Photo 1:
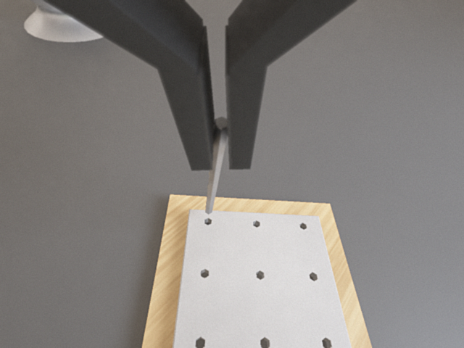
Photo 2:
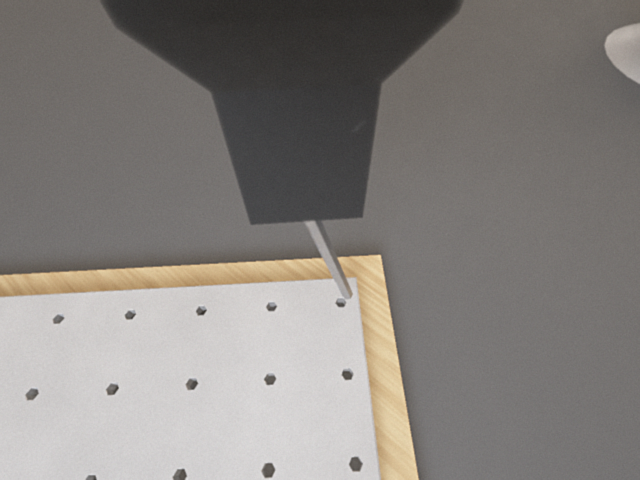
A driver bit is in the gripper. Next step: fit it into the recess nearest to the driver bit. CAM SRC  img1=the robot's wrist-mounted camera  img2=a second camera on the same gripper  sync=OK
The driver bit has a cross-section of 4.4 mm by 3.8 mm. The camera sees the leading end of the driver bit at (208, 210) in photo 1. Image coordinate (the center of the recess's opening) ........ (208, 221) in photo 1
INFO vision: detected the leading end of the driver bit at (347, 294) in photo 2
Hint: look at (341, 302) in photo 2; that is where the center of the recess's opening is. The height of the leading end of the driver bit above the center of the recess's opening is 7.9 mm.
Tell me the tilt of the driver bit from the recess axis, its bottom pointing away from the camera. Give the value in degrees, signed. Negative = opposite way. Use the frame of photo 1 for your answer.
13

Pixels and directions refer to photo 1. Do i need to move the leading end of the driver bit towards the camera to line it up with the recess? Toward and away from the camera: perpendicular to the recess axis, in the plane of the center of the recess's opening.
yes

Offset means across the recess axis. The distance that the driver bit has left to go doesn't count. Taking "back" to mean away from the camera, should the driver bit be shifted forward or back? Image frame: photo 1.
forward
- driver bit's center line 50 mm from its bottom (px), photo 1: (214, 170)
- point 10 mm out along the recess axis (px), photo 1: (208, 212)
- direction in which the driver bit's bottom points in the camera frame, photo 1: [-0.13, 0.43, 0.89]
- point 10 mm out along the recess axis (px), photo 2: (342, 293)
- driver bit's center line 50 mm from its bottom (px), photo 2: (317, 232)
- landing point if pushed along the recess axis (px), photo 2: (346, 302)
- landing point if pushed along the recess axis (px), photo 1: (208, 217)
